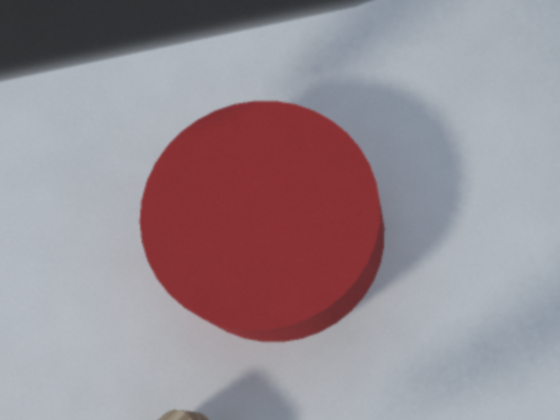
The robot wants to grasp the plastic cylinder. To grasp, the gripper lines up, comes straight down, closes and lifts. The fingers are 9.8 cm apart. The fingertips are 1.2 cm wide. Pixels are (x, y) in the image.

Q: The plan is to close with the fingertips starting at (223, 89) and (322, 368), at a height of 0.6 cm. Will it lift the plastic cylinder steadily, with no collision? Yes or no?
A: Yes
